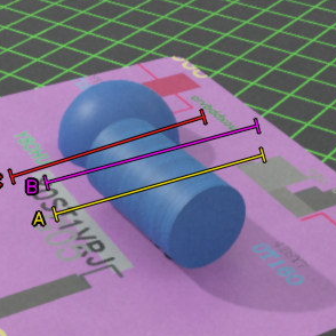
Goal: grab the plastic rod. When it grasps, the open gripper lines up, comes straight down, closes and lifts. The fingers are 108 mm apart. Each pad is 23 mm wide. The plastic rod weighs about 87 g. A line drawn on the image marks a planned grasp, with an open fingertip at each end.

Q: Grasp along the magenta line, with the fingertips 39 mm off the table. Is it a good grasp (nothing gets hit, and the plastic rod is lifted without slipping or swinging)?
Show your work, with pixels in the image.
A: Open fingertips: [46, 182] and [257, 125]
Way in: clear.
The fingers overlap it by 2 mm from their tips.
They meet a corner or a slope.
That's too steep for friction to hold.
Answer: No
